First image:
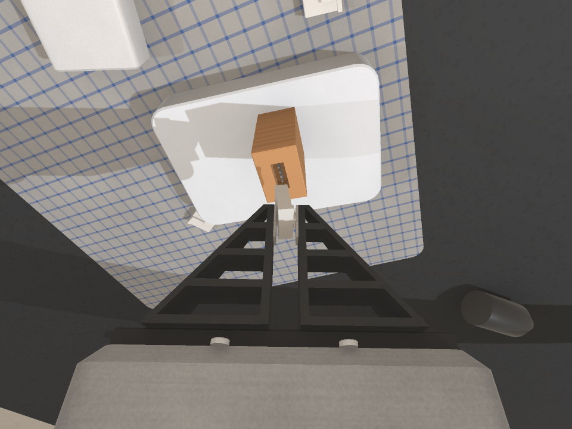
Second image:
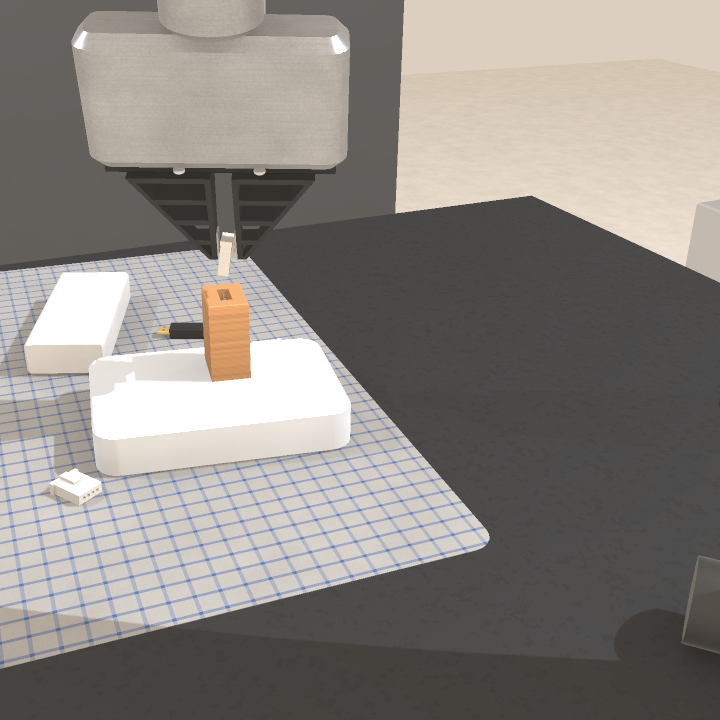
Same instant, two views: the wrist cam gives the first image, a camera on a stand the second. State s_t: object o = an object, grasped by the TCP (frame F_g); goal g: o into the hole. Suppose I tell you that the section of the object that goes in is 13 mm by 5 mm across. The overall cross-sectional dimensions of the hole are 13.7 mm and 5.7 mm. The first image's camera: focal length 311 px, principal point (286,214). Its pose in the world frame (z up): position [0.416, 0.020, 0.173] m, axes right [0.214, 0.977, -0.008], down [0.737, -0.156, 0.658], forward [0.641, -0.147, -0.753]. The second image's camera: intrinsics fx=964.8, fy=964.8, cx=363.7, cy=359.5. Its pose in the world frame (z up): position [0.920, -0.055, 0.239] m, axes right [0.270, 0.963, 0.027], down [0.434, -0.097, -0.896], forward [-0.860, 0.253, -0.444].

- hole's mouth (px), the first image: (280,176)
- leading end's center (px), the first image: (280,197)
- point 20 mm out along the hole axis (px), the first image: (279,205)
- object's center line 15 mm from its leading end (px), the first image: (285,220)
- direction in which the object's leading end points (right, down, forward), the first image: [-0.12, -0.62, 0.77]
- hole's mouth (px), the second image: (224,294)
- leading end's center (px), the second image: (224,271)
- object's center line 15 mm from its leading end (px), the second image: (227,241)
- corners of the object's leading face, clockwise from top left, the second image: (219,266), (230,268), (228,277), (217,275)
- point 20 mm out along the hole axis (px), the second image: (222,255)
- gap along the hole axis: 0.0123 m
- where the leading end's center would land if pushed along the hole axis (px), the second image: (225,296)
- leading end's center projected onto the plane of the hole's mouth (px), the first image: (281,180)
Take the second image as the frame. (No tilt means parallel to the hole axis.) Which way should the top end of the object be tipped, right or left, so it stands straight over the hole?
It should be tipped left.
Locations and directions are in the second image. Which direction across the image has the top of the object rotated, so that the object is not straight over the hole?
Right
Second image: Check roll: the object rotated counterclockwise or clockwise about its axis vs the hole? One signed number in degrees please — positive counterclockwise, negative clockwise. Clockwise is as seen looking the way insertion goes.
-13.0
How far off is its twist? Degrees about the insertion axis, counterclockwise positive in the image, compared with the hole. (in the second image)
-13.0
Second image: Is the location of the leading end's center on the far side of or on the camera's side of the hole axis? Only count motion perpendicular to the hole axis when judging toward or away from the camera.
camera's side
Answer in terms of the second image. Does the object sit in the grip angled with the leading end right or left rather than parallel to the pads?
left
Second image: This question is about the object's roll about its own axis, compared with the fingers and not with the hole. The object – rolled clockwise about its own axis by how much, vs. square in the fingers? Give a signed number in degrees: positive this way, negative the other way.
-0.2
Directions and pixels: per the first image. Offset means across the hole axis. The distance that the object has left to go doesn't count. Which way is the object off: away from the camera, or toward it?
away
